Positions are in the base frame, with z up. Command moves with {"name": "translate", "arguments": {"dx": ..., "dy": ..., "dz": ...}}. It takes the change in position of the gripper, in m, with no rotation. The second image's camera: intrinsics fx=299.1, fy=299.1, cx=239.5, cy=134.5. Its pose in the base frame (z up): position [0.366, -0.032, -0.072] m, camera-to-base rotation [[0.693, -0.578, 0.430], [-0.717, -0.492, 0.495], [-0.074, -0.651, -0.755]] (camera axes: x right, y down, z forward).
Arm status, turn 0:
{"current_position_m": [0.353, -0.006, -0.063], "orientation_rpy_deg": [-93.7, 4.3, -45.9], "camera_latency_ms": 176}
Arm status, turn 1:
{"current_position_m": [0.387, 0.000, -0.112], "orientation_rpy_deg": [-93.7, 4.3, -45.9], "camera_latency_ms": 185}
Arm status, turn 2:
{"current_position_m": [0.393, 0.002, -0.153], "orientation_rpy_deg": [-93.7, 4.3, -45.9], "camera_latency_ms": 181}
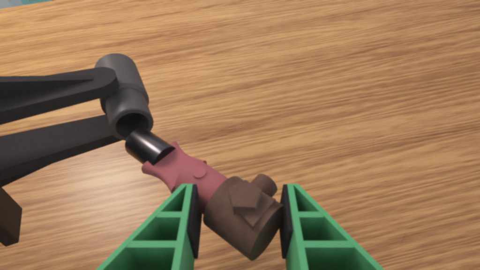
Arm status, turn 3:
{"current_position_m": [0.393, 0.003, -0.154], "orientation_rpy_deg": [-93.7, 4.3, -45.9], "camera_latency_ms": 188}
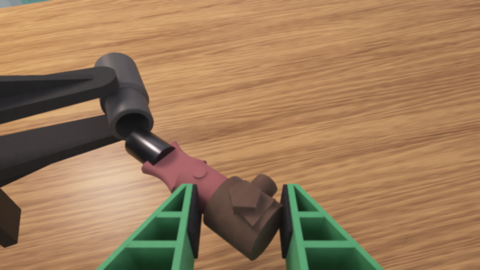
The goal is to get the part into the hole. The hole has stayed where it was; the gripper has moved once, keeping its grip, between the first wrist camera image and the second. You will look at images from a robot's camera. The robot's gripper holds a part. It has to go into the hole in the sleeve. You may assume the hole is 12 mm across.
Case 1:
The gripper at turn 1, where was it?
[0.387, 0.000, -0.112]
